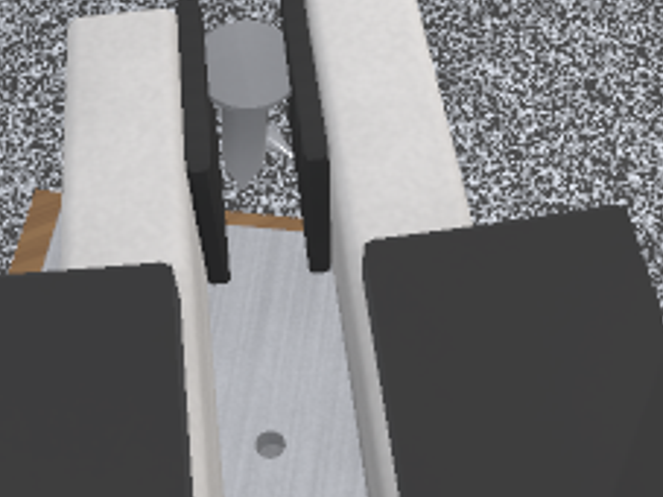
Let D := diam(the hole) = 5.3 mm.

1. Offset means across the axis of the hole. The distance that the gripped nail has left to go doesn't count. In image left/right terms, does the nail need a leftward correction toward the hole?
Yes
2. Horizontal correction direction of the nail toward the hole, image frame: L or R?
L
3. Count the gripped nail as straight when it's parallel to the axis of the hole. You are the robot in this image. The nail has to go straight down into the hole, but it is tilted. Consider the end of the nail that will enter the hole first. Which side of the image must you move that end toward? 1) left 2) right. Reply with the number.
2
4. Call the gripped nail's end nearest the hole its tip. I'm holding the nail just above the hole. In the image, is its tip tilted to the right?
No
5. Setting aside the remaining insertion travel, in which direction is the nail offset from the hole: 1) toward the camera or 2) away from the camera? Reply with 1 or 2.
2
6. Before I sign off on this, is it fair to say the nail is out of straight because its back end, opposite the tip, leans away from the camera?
No
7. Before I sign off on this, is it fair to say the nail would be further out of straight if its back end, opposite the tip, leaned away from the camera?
No
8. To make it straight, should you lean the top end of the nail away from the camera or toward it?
away
